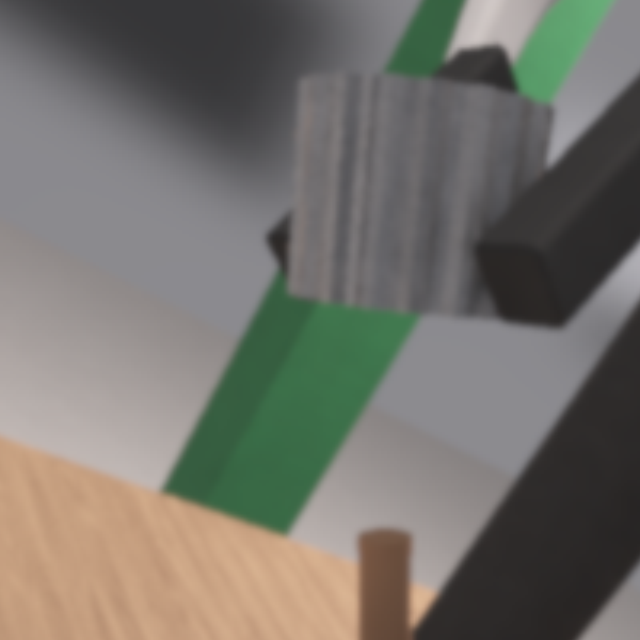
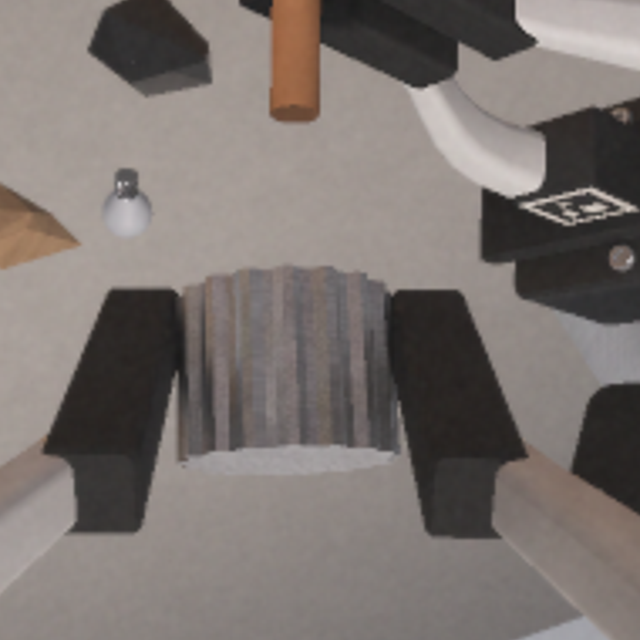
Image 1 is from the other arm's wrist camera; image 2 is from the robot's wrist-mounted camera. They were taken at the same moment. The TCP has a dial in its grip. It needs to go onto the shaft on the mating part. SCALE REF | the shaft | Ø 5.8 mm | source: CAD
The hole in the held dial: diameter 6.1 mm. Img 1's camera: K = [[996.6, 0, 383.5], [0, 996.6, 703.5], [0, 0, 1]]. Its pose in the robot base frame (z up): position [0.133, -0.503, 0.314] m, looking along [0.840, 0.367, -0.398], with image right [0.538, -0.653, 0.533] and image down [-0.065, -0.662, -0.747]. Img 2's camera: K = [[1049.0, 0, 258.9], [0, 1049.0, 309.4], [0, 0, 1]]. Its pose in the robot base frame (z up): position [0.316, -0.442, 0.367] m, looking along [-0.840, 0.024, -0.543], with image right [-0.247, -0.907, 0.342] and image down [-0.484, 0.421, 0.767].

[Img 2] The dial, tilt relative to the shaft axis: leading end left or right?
left
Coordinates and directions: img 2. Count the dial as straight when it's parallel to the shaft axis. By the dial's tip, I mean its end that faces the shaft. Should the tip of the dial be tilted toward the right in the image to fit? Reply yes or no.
yes
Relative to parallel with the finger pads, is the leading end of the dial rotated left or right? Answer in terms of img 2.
left
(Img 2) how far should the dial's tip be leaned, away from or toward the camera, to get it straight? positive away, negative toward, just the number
-5°
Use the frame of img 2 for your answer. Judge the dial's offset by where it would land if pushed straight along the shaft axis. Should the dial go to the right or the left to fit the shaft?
It should go to the right.
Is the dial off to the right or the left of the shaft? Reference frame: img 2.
It's off to the left.
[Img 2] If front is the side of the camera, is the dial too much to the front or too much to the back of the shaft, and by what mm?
Too much to the front, 3 mm.
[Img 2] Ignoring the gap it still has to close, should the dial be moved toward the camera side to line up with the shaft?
No
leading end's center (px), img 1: [405, 305]
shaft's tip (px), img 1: [384, 535]
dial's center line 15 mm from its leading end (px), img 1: [423, 132]
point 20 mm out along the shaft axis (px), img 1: [385, 336]
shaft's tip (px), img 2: [294, 114]
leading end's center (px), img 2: [282, 298]
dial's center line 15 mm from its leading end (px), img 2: [287, 434]
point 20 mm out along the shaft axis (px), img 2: [291, 281]
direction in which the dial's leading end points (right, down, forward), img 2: [-0.03, -0.96, 0.27]
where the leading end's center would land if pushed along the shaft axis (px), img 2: [286, 103]
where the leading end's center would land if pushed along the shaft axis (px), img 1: [403, 527]
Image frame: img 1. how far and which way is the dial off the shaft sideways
2 mm right
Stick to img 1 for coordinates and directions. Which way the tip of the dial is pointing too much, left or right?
It points too much to the left.
